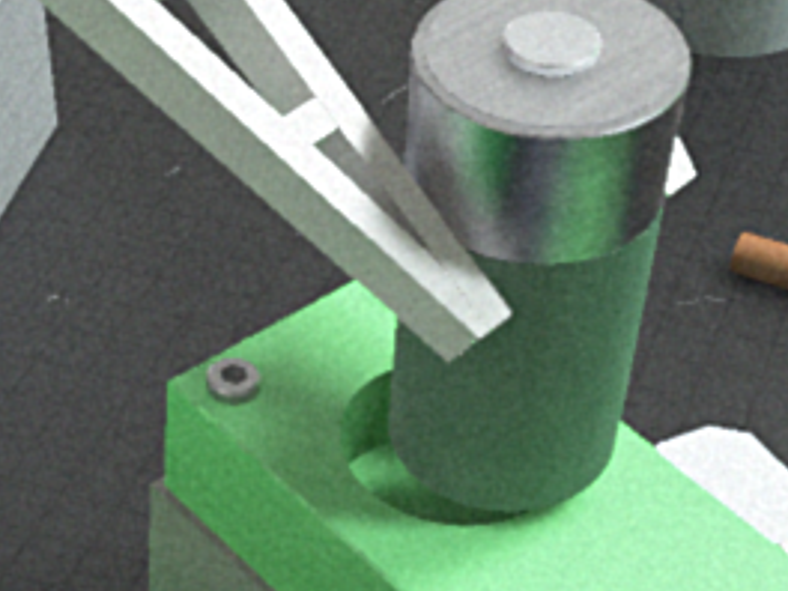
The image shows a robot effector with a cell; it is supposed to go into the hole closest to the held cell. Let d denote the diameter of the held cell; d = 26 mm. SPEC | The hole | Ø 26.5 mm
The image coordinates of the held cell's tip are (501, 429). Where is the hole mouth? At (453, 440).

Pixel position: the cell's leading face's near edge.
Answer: (484, 511)
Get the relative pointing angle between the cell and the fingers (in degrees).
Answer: 57
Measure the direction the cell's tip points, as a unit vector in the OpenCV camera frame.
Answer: [0.01, 0.62, 0.79]
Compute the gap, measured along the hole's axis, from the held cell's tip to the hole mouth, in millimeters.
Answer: 2.5
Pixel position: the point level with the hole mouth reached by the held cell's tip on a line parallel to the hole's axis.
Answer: (498, 445)
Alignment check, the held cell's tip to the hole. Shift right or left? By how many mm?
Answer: 5.2 mm left
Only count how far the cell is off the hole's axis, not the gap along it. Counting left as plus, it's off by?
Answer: -5.2 mm
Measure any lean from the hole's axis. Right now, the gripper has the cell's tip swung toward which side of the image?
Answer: Right
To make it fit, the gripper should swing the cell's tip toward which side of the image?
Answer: Left
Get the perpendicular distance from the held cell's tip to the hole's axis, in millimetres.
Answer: 5.3
